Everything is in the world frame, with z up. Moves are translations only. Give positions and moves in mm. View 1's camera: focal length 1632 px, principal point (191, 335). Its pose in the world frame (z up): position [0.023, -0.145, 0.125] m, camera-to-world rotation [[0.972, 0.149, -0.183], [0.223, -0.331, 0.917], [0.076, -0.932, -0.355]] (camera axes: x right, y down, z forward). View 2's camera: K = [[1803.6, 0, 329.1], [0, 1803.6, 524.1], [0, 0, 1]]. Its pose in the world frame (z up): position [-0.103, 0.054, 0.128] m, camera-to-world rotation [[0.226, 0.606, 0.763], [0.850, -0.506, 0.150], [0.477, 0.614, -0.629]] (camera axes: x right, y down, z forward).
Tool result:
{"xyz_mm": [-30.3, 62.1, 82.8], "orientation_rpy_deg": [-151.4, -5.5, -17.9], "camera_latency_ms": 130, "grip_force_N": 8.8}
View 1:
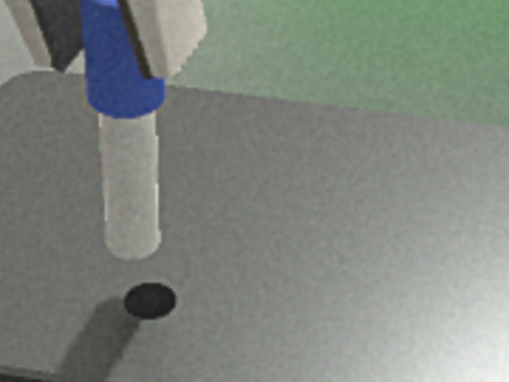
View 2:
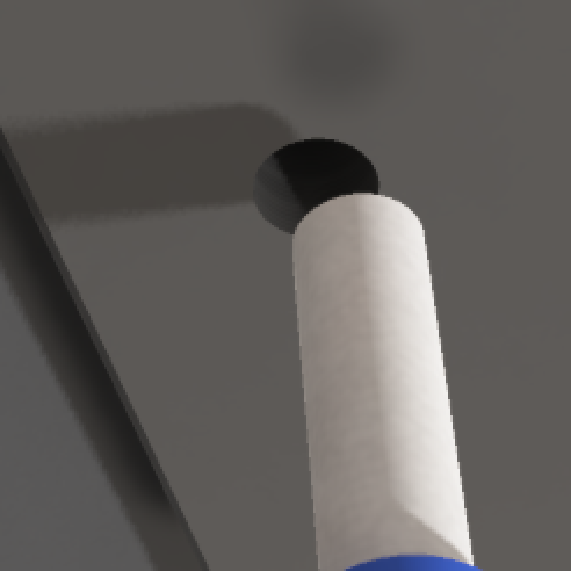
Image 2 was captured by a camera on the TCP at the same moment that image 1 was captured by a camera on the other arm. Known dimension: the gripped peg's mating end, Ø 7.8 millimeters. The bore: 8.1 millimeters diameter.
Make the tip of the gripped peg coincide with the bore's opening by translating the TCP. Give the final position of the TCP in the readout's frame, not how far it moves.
[-27.4, 63.1, 74.4]

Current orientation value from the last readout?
[-151.4, -5.5, -17.9]
